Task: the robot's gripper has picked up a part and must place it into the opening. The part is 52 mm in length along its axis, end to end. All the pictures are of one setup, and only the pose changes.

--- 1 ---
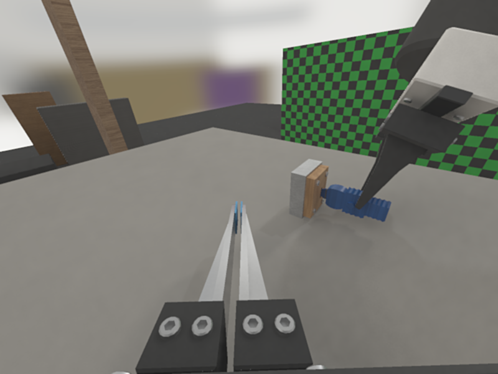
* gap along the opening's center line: 0.2 mm

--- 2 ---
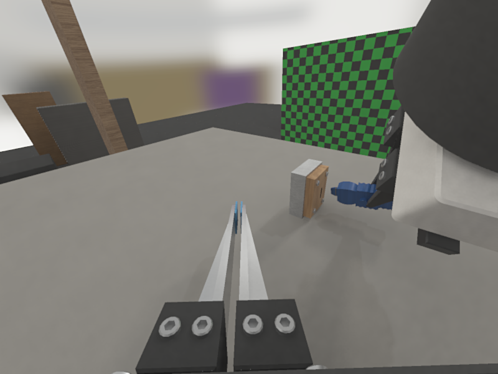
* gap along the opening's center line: 6.9 mm

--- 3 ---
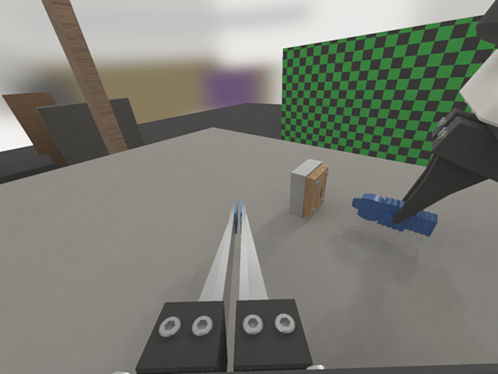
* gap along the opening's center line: 26.9 mm

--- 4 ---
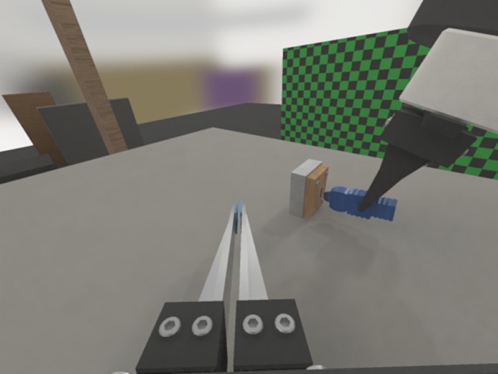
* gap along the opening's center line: 4.0 mm

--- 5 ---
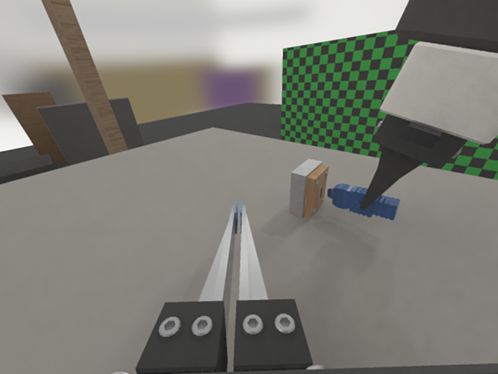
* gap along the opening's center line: 5.1 mm

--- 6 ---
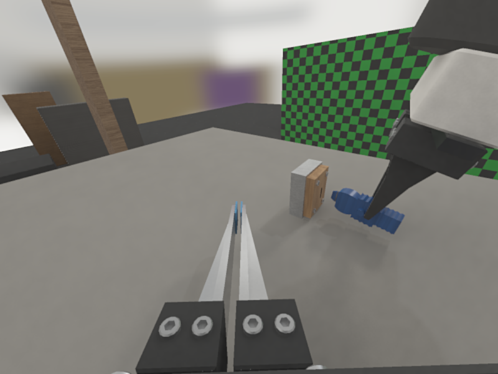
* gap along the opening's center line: 9.7 mm

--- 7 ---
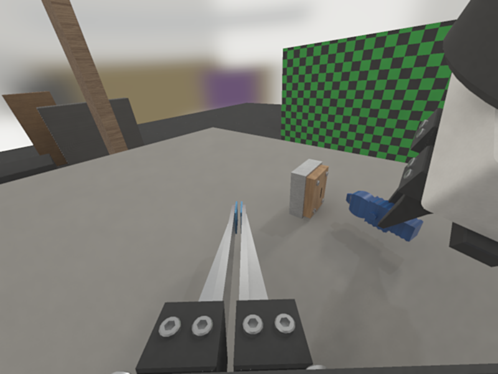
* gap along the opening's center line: 21.3 mm
